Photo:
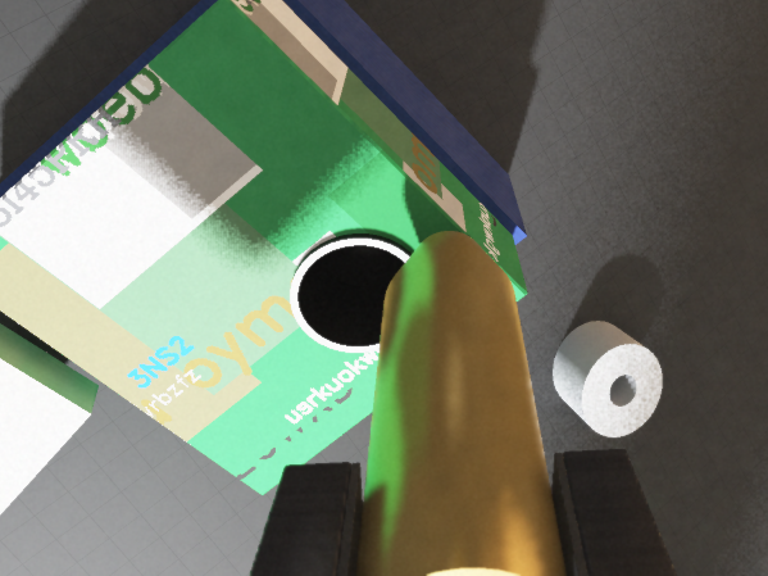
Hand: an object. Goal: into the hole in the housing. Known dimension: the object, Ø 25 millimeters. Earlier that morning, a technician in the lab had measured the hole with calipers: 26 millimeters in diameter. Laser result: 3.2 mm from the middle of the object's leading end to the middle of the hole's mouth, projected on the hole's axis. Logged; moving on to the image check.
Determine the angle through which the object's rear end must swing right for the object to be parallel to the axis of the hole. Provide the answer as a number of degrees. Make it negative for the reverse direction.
2
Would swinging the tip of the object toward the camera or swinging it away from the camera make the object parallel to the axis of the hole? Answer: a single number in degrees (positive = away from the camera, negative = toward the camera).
0
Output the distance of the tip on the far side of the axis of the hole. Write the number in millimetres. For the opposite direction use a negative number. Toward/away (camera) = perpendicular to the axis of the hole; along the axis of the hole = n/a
-10.9
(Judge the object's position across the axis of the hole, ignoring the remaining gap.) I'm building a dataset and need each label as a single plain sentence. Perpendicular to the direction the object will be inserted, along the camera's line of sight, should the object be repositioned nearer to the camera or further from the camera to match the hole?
It should be repositioned further from the camera.
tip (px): x=448, y=261
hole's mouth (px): x=359, y=297
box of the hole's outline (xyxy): [298, 245, 419, 346]
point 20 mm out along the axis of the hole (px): x=352, y=362
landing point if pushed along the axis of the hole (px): x=447, y=252
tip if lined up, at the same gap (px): x=358, y=306
